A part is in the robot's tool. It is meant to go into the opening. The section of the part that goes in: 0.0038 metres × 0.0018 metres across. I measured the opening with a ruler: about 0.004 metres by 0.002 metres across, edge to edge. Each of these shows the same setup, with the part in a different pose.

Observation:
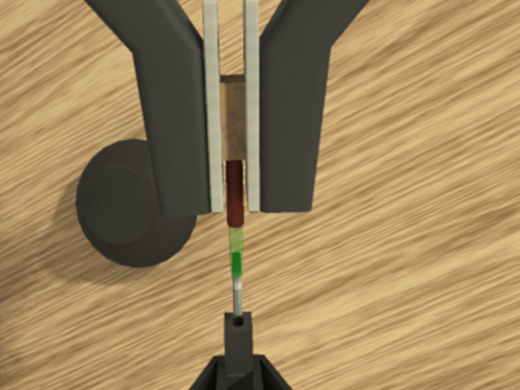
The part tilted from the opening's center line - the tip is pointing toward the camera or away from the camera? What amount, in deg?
0°
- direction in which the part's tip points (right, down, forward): [0.03, 0.89, 0.46]

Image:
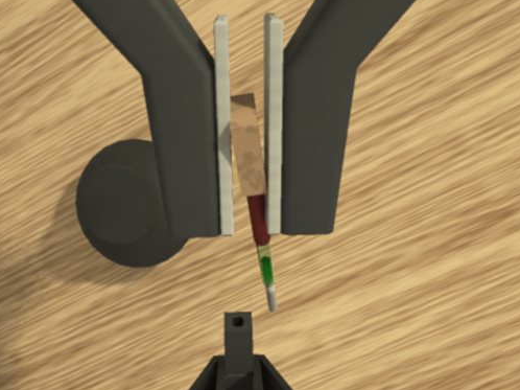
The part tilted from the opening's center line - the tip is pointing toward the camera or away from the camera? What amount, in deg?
away, 18°
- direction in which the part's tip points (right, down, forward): [0.16, 0.69, 0.71]

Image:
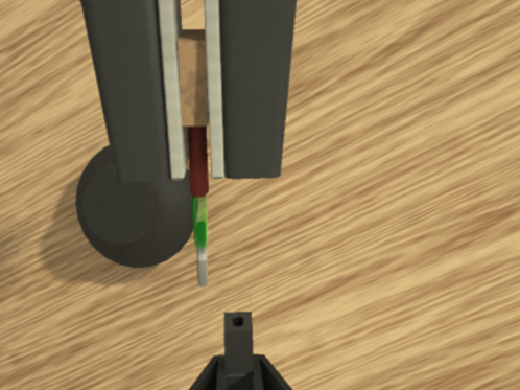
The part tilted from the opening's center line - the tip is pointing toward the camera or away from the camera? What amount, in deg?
away, 6°
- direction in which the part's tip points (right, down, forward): [0.01, 0.84, 0.55]

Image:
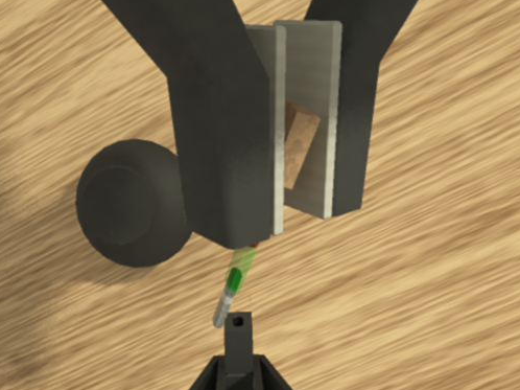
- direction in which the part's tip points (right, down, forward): [-0.33, 0.84, 0.44]

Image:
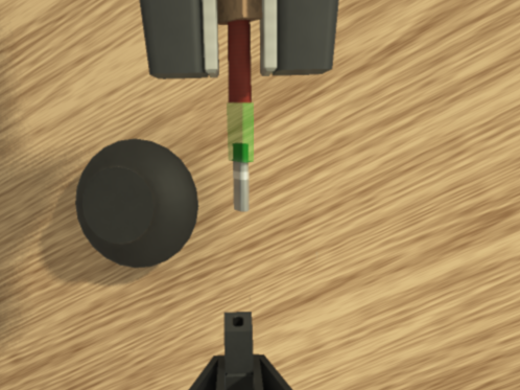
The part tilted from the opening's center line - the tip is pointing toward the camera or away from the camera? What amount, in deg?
toward, 9°
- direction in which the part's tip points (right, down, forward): [0.02, 0.95, 0.32]

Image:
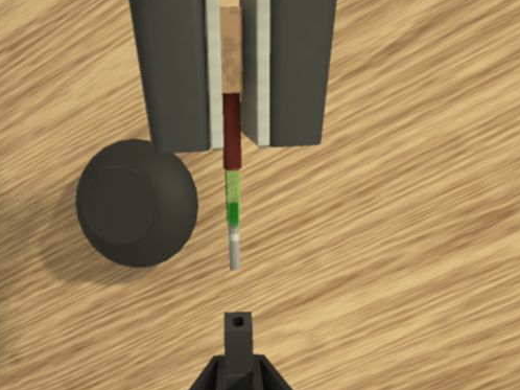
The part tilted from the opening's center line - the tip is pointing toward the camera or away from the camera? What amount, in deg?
toward, 3°
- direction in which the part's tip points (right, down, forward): [0.02, 0.91, 0.42]

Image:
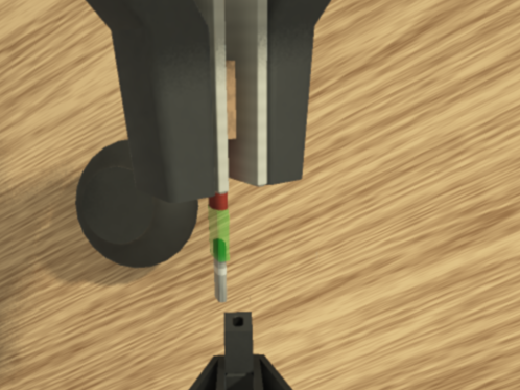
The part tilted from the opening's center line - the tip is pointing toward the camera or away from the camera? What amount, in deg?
toward, 4°
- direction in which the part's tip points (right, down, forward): [0.02, 0.91, 0.40]

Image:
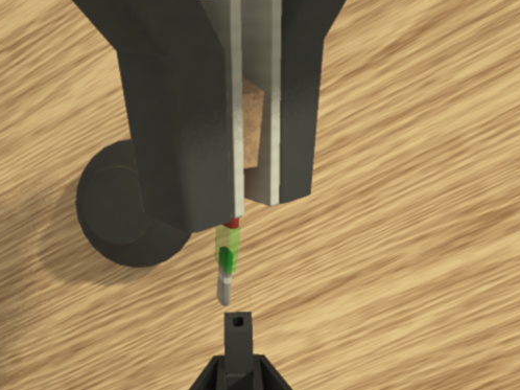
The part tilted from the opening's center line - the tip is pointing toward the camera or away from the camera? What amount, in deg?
away, 11°
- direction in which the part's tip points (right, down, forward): [-0.06, 0.78, 0.62]
